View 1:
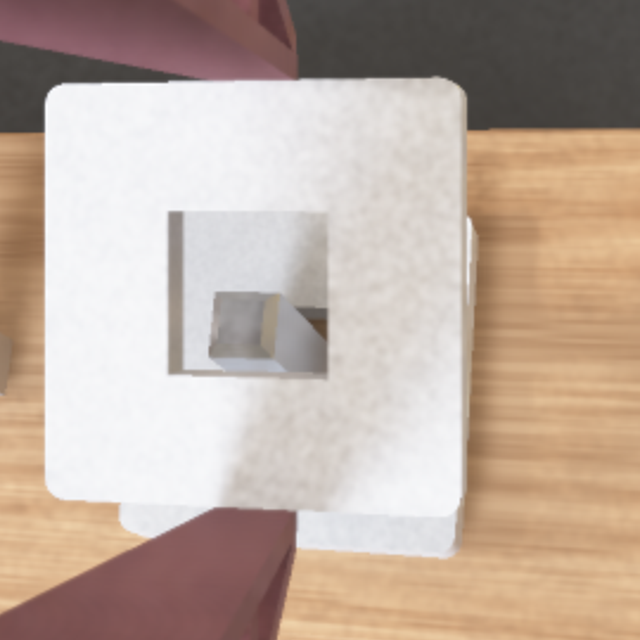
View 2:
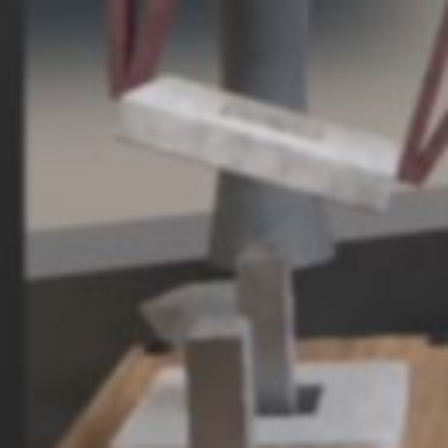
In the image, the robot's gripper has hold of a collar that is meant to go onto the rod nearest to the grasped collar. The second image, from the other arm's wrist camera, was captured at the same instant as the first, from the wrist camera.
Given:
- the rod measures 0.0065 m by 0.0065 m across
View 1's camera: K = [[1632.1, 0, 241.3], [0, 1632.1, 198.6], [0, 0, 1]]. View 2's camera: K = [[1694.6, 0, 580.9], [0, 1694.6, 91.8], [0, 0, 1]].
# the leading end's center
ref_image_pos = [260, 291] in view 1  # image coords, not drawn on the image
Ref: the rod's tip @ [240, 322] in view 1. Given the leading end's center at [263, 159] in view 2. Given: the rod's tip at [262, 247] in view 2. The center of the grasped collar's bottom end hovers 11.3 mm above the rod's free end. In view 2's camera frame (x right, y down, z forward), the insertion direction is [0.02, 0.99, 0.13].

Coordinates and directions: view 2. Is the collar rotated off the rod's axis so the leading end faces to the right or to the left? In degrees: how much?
18° left

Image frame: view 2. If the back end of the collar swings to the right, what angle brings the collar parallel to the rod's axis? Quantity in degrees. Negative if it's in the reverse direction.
-18

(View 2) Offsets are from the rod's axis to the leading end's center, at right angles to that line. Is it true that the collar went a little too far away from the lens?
Yes

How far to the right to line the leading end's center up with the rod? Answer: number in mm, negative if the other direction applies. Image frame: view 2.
-0.6
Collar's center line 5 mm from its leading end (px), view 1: [247, 294]
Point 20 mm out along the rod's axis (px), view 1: [176, 264]
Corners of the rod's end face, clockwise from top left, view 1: [221, 299], [264, 300], [260, 344], [217, 343]
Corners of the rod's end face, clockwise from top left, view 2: [248, 244], [280, 243], [276, 250], [244, 251]
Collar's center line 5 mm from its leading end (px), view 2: [273, 124]
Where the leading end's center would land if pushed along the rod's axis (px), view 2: [266, 239]
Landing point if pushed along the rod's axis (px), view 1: [291, 322]

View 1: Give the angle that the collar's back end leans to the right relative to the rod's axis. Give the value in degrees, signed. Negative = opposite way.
1
